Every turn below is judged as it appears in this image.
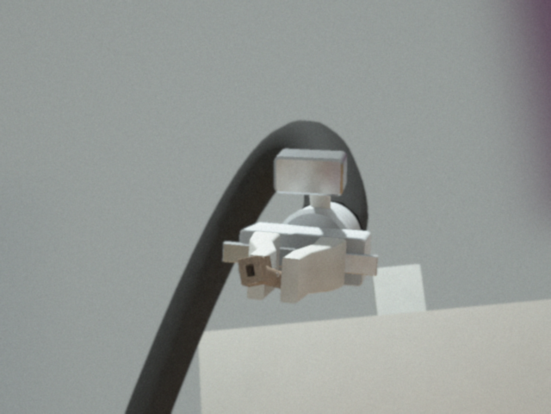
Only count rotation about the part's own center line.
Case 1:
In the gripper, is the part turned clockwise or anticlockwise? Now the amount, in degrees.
16° anticlockwise

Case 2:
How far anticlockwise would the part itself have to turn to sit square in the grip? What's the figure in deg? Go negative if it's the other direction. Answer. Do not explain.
-16
